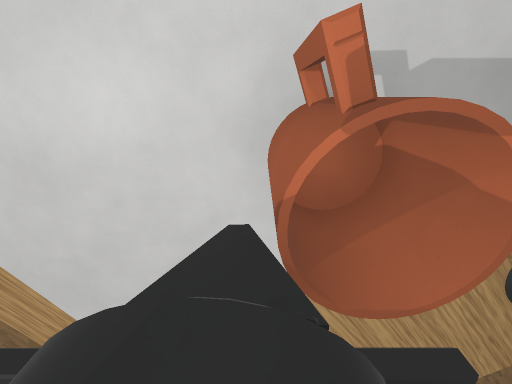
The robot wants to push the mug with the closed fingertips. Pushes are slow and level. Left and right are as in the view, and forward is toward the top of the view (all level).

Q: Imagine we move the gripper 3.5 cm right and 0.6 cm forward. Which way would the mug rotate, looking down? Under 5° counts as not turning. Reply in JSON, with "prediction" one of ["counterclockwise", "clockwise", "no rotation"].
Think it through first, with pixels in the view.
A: The push goes from (239, 230) to (314, 220).
In the view, it goes mostly right.
The center of mass is at (342, 168). Projected to the push's height, it's at (364, 186).
The push's line passes below the center of mass.
Pushing right, below the center of mass, turns it counterclockwise.
Answer: {"prediction": "counterclockwise"}
